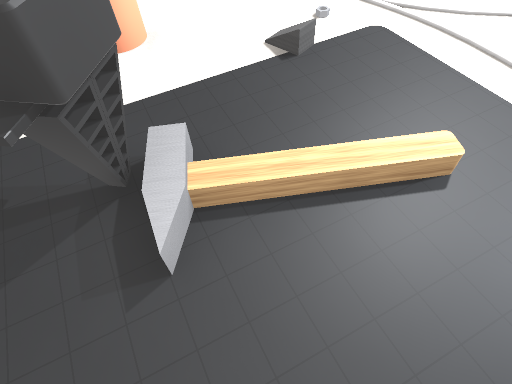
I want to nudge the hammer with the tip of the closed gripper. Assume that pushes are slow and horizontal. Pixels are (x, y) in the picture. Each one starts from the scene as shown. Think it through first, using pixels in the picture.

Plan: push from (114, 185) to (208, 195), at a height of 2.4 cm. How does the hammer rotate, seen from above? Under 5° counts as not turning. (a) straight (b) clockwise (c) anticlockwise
Center of mass: (186, 179)
Looking along the push, its line passes 2.0 cm right of the center of mass.
Pushing on the right turns it counterclockwise.
Answer: c

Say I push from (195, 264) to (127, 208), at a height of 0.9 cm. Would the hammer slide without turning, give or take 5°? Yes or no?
Center of mass: (186, 179)
Looking along the push, its line passes 4.4 cm left of the center of mass.
Pushing on the left turns it clockwise.
Answer: No

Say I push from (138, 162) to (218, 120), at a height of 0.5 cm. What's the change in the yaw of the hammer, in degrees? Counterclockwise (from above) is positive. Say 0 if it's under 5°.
Center of mass: (186, 179)
Looking along the push, its line passes 5.1 cm left of the center of mass.
Pushing on the left turns it clockwise.
Answer: -38

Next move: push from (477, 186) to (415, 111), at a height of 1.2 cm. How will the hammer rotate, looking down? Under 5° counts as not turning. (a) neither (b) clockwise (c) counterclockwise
Center of mass: (186, 179)
Looking along the push, its line passes 20.7 cm right of the center of mass.
Pushing on the right turns it counterclockwise.
Answer: c

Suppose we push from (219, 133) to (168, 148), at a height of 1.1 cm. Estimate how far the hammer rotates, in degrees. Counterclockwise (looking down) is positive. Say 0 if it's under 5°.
Center of mass: (186, 179)
Looking along the push, its line passes 4.3 cm right of the center of mass.
Pushing on the right turns it counterclockwise.
Answer: 25

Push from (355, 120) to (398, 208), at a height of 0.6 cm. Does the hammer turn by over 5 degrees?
Center of mass: (186, 179)
Looking along the push, its line passes 15.2 cm left of the center of mass.
Pushing on the left turns it clockwise.
Answer: Yes.
